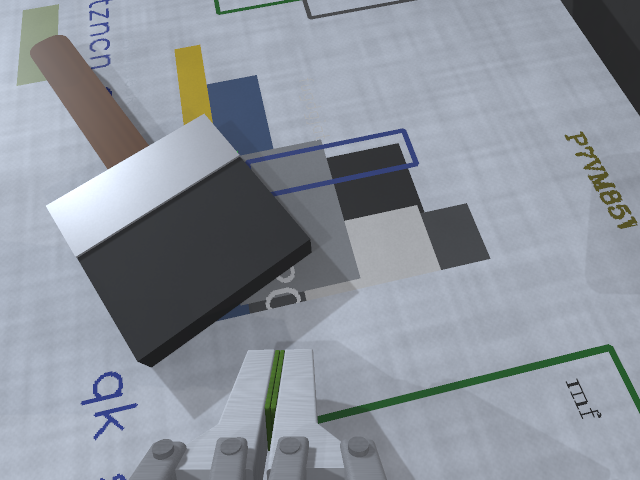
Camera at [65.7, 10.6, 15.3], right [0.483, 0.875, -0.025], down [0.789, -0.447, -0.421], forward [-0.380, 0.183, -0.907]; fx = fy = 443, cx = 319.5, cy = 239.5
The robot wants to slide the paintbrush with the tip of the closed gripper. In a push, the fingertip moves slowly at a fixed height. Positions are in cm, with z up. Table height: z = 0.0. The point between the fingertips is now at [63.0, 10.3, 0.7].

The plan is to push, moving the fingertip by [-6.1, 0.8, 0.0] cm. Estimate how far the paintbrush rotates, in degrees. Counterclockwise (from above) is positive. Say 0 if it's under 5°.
10

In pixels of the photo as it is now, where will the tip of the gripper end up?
[226, 211]

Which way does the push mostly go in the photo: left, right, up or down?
up

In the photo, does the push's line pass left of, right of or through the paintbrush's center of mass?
Right of it
